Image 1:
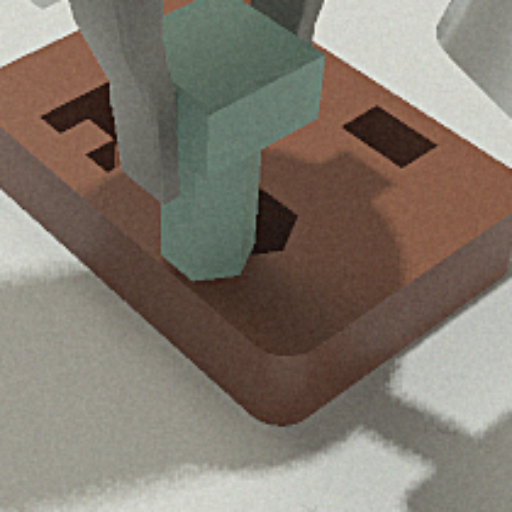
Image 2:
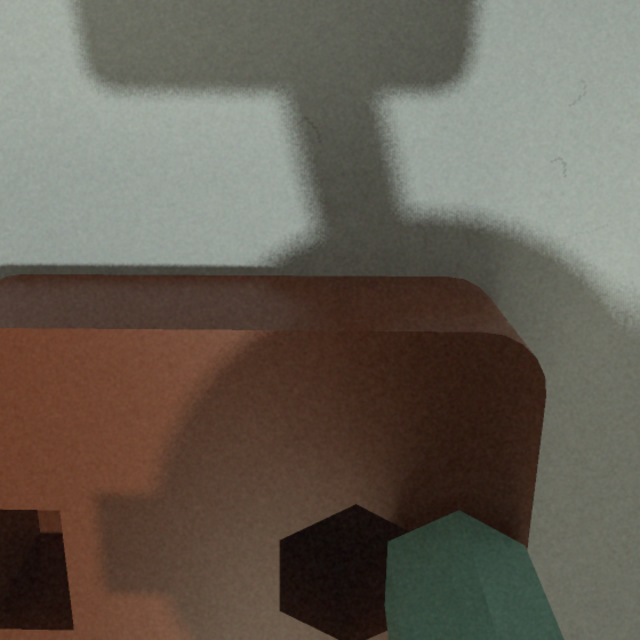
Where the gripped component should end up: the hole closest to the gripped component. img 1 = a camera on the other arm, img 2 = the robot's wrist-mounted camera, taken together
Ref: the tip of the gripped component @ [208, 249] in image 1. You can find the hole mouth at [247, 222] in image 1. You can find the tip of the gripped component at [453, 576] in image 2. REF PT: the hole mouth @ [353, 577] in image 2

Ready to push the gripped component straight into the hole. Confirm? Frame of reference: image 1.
Not yet. Move the gripped component 10.3 mm right and 12.6 mm to the far side. Then slide it straight in.
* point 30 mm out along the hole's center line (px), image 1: [251, 138]
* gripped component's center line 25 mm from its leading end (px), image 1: [210, 178]
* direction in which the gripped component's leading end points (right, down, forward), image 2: [0.05, -0.31, 0.95]
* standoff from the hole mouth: 1.8 mm
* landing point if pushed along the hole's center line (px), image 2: [451, 568]
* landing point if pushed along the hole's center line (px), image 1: [207, 254]
